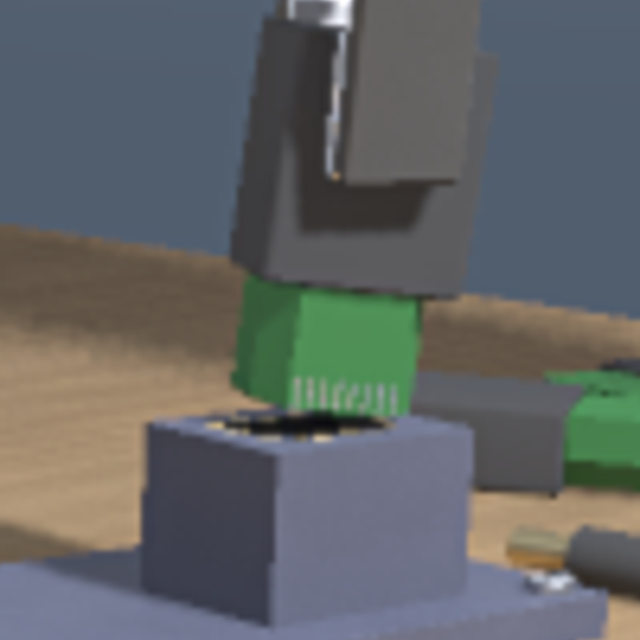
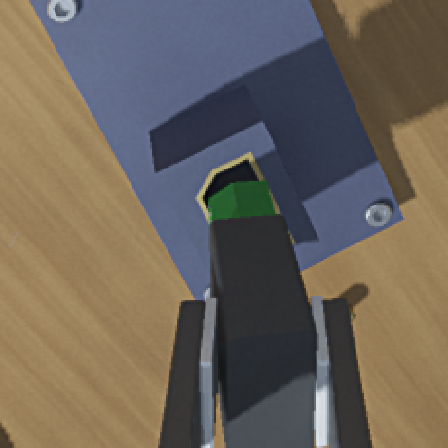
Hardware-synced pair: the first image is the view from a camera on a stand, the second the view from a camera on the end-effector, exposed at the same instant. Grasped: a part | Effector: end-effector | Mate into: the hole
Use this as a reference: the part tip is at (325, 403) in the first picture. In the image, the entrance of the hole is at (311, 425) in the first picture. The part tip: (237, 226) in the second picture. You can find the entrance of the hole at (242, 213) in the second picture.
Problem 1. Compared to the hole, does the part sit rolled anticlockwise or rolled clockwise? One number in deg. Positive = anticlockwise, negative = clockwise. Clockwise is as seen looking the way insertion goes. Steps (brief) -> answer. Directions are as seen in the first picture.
Across its tip, its midline runs from (244, 396) to (404, 410)
Matched to the hole, that would run from (263, 404) to (385, 403)
So it's rolled about 23° clockwise
Answer: -23
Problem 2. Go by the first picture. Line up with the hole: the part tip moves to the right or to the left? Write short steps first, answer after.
Tip at (325, 403), hole at (311, 425)
Gap along the axis ≈ 3.0 mm
Pushed straight in, it lands at (324, 427)
Its miss has a component of 13.4 px to the right
Scale that way ≈ 8.0 px/mm
Offset = 13.4 / 8.0 = 1.7 mm
Answer: left
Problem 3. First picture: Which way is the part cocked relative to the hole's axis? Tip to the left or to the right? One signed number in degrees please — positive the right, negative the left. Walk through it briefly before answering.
Tip at (325, 403)
20 mm back along its center line: (350, 245)
If it were straight, that would be at (333, 243)
The difference has a component of 16.9 px to the right
At about 8.12 px/mm, that's 16.9 / 8.12 = 2.1 mm
Its tail end leans asin(2.1 / 20) = 6° that way, so its tip points to the left
Answer: -6
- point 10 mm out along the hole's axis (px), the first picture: (314, 346)
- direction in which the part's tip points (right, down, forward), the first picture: [-0.16, 0.95, 0.28]
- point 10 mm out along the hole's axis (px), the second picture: (251, 238)
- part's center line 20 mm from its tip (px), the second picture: (250, 292)
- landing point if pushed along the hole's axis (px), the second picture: (235, 219)
